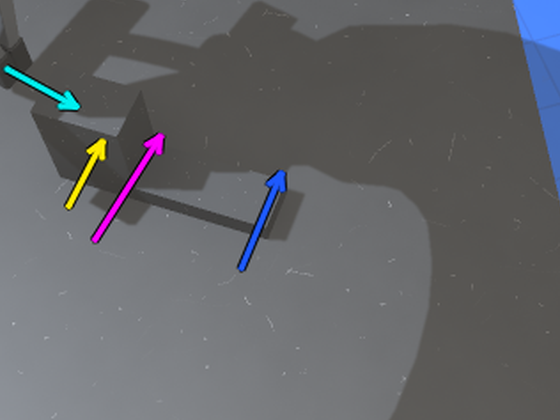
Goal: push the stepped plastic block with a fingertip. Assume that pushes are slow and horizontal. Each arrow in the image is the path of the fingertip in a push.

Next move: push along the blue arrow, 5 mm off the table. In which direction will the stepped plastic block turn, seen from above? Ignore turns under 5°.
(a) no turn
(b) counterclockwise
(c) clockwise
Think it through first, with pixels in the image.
The push goes from (241, 268) to (281, 173).
In the image, it goes mostly up.
The center of mass is at (127, 149). Projected to the push's height, it's at (133, 168).
The push's line passes right of the center of mass.
Pushing up, right of the center of mass, turns it counterclockwise.
Answer: b
